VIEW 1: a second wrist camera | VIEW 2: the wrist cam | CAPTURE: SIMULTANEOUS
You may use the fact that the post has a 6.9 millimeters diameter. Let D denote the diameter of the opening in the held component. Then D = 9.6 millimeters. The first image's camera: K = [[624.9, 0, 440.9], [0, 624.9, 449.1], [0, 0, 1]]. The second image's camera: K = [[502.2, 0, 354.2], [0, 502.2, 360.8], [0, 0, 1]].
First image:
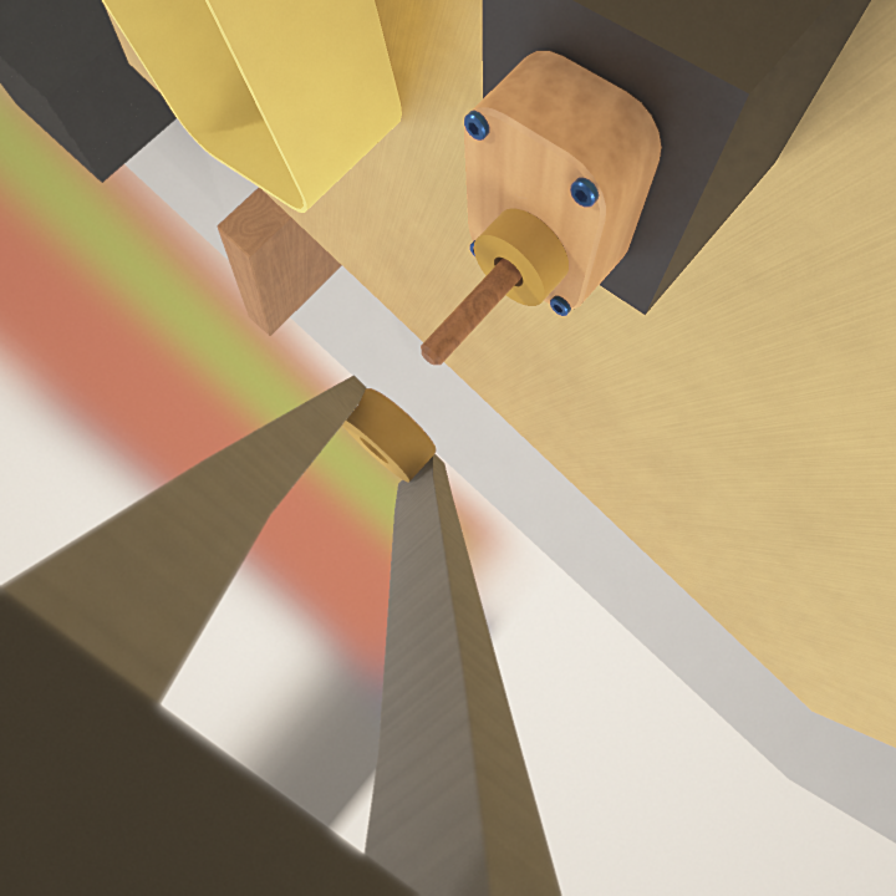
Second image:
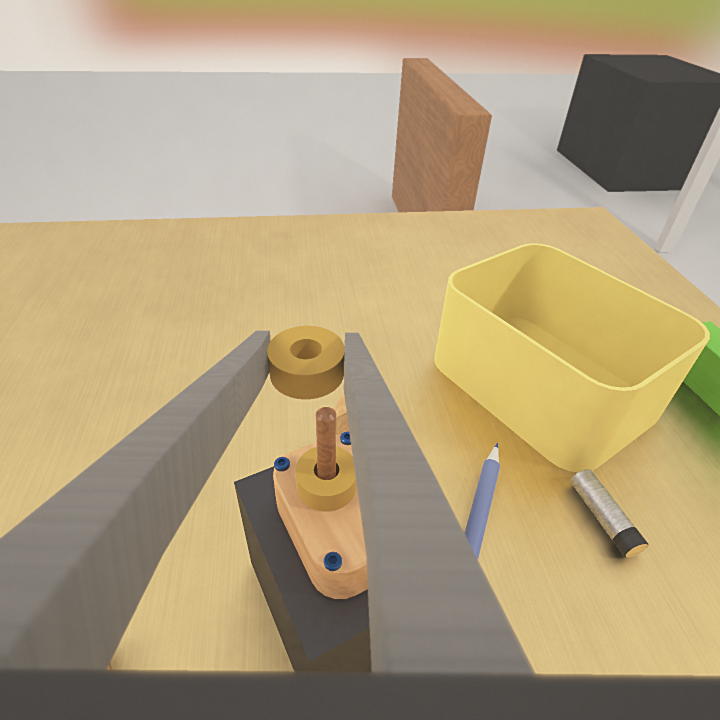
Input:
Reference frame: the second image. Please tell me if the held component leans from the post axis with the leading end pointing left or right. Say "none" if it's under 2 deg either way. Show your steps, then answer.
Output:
Leading end at (307, 373)
10 mm back along its center line: (306, 349)
If it were straight, that would be at (306, 349)
The difference has a component of 0.0 px left
At about 3.35 px/mm, that's 0.0 / 3.35 = 0.0 mm
Its tail end leans asin(0.0 / 10) = 0° that way
=> none
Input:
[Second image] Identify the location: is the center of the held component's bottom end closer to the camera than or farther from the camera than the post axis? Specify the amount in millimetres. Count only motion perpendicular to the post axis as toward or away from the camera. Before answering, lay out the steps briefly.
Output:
The second image: leading end at (307, 373), post at (325, 411)
The first image: leading end at (401, 420), post at (427, 358)
Let g be the gap along the axis, d the offset away from the second image's camera, and s the offset to the right in the second image
s ≈ -5.7 mm
In the second image it looks 11.9 mm out along the axis: 0.68 g + 0.73 d + 0.02 s = 11.9
In the first image it looks 15.3 mm out along the axis: 0.96 g + 0.28 d - 0.01 s = 15.3
Solving: g = 15.2 mm, d = 2.3 mm
=> Farther, 2.3 mm
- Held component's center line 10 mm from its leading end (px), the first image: (374, 450)
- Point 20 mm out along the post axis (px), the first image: (372, 417)
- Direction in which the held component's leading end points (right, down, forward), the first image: [0.65, -0.73, 0.19]
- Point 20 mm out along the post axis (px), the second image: (325, 366)
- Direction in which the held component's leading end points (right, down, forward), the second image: [-0.03, 0.75, 0.66]
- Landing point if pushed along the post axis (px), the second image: (308, 407)
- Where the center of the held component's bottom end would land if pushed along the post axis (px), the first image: (442, 376)
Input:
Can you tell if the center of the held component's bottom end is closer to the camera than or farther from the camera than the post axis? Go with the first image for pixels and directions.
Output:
Farther
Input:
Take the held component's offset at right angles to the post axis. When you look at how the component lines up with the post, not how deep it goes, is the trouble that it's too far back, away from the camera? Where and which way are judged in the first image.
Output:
Yes
